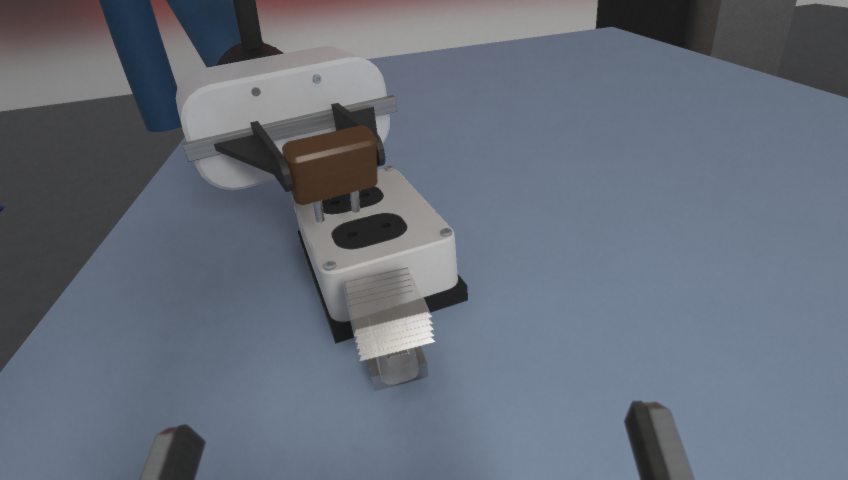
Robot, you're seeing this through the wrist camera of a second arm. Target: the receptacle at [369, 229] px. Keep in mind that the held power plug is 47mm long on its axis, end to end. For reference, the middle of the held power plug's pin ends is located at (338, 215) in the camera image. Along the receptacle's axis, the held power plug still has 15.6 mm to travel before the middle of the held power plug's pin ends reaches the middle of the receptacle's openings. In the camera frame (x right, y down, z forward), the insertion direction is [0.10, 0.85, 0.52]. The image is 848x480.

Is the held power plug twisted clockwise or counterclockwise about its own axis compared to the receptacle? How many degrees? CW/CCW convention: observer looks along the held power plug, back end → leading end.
Counterclockwise, 3°
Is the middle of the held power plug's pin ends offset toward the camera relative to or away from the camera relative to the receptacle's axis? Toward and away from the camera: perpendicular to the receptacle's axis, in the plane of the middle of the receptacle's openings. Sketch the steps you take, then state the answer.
Leading end at (338, 215), receptacle at (369, 229)
Gap along the axis ≈ 15.6 mm
Pushed straight in, it lands at (343, 240)
Its miss has a component of 6.1 px toward the camera
Scale that way ≈ 0.92 px/mm
Offset = 6.1 / 0.92 = 6.6 mm
So: Toward
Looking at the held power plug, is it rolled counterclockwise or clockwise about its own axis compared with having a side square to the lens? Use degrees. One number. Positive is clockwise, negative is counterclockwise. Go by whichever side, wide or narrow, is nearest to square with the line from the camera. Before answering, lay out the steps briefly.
Across its leading end, its midline runs from (316, 221) to (359, 209)
Square to the camera, that would run from (315, 217) to (360, 212)
So it's rolled about 13° counterclockwise
So: -13
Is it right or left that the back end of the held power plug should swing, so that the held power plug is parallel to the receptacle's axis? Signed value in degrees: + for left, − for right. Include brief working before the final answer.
Leading end at (338, 215)
30 mm back along its center line: (332, 170)
If it were straight, that would be at (326, 161)
The difference has a component of 4.7 px right
At about 2.12 px/mm, that's 4.7 / 2.12 = 2.2 mm
Its back end leans asin(2.2 / 30) = 4° that way, so its leading end points left
So: 4
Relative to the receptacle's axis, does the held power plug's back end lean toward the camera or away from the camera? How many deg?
Toward, 18°
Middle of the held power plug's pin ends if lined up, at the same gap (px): (364, 204)
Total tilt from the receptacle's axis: 18°
